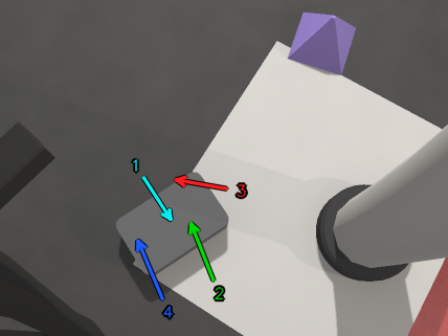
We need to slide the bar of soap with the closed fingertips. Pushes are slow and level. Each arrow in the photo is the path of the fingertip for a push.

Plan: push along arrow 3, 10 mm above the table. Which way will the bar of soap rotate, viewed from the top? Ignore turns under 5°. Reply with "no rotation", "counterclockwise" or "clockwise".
counterclockwise
